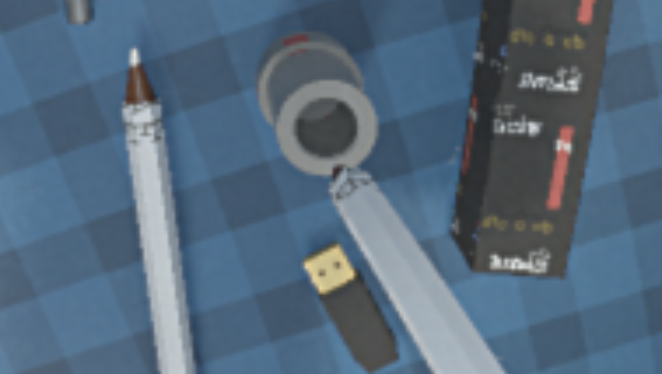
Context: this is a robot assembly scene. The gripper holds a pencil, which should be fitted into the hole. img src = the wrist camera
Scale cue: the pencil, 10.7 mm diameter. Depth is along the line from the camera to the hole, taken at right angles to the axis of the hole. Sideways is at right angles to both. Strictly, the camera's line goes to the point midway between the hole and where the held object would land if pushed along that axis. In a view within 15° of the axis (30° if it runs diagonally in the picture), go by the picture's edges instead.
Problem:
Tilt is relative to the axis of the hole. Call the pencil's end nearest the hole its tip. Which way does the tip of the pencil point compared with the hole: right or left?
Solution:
Left
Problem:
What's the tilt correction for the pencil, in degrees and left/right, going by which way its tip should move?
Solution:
5° right
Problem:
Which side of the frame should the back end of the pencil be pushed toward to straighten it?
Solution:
Left
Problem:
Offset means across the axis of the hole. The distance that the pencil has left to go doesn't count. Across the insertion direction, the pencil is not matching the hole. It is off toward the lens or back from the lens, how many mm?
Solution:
Back from the lens, 2.8 mm.
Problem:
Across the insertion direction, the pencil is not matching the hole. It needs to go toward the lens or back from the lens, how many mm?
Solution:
Toward the lens, 2.8 mm.
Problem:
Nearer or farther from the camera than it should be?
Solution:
farther
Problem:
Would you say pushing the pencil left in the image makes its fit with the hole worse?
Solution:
Yes
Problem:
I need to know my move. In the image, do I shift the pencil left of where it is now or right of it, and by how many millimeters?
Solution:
Right of it, 1.7 mm
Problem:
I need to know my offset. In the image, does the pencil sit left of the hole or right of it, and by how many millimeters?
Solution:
Left of it, 1.7 mm
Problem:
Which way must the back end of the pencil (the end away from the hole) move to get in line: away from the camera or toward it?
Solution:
Toward it
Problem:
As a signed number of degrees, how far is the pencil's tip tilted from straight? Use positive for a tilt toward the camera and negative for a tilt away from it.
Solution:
+4°
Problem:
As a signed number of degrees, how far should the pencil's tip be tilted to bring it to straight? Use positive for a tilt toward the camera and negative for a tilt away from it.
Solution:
-4°
